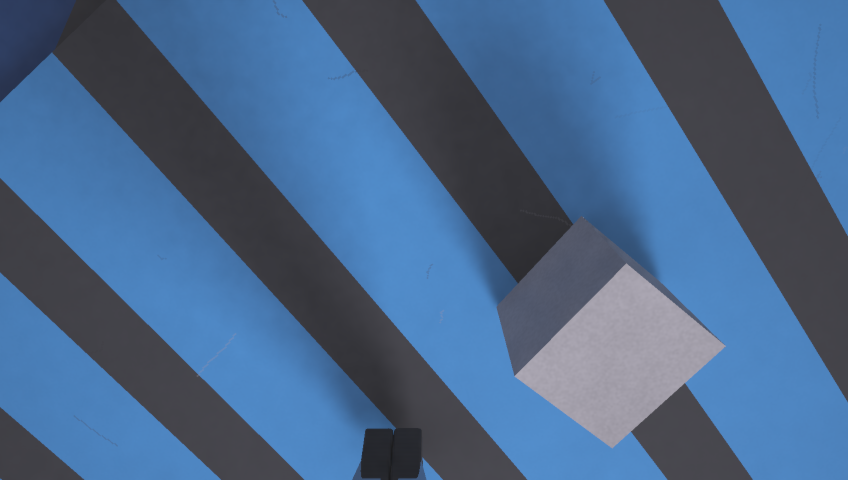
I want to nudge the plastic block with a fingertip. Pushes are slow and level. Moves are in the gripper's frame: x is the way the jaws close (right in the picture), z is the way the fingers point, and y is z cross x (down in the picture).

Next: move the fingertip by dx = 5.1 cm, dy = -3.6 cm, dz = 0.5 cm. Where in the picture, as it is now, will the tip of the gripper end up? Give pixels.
[610, 315]

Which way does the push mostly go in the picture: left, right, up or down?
right

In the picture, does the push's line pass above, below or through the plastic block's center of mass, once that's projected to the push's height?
Below it

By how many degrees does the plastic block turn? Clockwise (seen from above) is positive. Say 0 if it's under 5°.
-40
